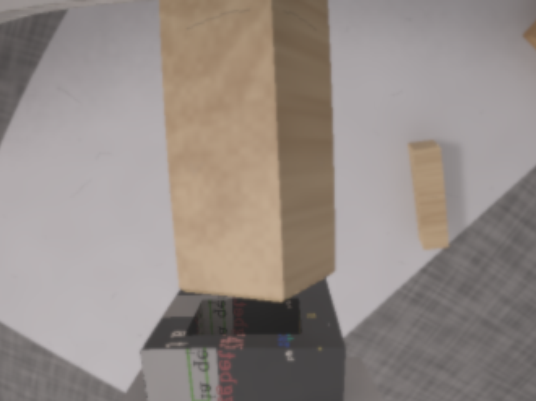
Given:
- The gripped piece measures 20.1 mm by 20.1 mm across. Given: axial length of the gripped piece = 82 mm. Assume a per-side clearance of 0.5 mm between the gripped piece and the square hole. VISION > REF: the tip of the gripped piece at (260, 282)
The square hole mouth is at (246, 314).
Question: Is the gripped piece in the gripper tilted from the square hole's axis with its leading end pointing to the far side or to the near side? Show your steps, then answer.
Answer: If it were straight, the gripped piece would be seen about 74° from end-on
It's seen about 76° from end-on
Its rear end leans 76 - 74 = 2° to the far side, so its leading end points to the near side
Final answer: Near side
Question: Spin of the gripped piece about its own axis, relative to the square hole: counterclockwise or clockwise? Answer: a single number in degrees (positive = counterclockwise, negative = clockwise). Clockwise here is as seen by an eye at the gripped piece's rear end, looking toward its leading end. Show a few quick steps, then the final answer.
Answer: Across its leading end, its midline runs from (217, 278) to (308, 287)
Matched to the square hole, that would run from (207, 284) to (313, 280)
So it's rolled about 28° clockwise
Final answer: -28
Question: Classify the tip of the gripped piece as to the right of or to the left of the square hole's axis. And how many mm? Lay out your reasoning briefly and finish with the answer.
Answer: Leading end at (260, 282), square hole at (246, 314)
Gap along the axis ≈ 8.8 mm
Pushed straight in, it lands at (261, 329)
Its miss has a component of 14.4 px right
Scale that way ≈ 5.29 px/mm
Offset = 14.4 / 5.29 = 2.7 mm
Final answer: Right, 2.7 mm
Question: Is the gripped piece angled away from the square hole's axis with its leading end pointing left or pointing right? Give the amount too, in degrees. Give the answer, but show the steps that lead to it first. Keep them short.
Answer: Leading end at (260, 282)
30 mm back along its center line: (251, 110)
If it were straight, that would be at (256, 109)
The difference has a component of 4.5 px left
At about 6.15 px/mm, that's 4.5 / 6.15 = 0.7 mm
Its rear end leans asin(0.7 / 30) = 1° that way, so its leading end points right
Final answer: Right, 1 degree
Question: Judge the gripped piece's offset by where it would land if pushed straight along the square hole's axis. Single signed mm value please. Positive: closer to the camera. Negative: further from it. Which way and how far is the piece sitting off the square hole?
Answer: 8.1
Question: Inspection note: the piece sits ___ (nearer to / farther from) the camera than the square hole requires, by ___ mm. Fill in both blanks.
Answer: Nearer to, 8.1 mm
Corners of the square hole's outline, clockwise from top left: (202, 299), (299, 298), (302, 334), (184, 335)
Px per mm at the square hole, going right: 5.1
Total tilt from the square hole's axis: 2 degrees
